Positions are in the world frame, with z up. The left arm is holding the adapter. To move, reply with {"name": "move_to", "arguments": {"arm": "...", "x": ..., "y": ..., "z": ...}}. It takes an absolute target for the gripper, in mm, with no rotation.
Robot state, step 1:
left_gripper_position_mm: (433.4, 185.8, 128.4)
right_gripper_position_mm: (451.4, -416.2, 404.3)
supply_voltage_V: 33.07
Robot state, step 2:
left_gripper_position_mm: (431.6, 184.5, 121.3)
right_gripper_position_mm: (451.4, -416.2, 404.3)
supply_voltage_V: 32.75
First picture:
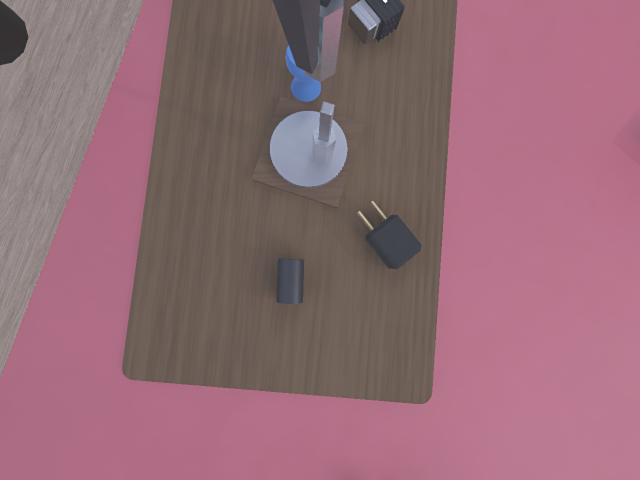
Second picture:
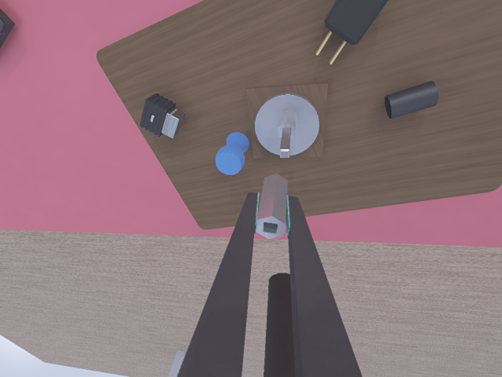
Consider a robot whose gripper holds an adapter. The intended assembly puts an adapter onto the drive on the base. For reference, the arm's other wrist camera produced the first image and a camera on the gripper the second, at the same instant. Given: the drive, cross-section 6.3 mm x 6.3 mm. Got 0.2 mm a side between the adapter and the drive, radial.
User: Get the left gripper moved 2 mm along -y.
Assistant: {"name": "move_to", "arguments": {"arm": "left", "x": 431.6, "y": 182.5, "z": 121.3}}
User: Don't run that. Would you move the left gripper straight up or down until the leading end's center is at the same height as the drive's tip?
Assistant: {"name": "move_to", "arguments": {"arm": "left", "x": 431.6, "y": 184.5, "z": 96.8}}
